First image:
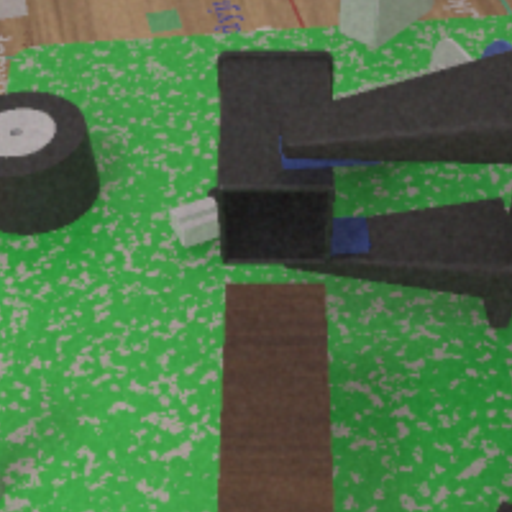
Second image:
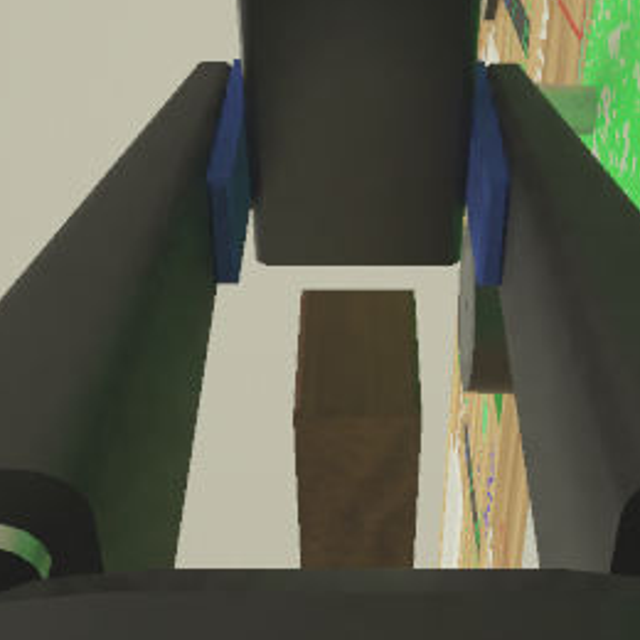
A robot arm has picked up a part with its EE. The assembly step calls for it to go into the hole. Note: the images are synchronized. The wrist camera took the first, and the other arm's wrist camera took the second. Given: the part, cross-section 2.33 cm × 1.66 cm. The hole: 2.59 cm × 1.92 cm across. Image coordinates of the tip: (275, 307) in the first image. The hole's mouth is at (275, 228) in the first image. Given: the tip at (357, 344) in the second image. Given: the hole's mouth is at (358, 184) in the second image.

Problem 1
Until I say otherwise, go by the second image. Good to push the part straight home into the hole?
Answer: Yes. It's lined up and straight, so guide it straight in.
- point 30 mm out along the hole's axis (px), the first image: (275, 314)
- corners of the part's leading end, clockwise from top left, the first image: (230, 282), (321, 282), (317, 331), (233, 331)
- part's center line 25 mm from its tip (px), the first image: (275, 387)
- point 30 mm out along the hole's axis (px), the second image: (357, 355)
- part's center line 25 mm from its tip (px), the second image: (357, 459)
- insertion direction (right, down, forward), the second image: [0.01, -0.82, -0.58]
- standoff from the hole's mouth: 27.9 mm
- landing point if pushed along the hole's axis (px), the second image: (358, 184)
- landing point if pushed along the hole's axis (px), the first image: (275, 228)
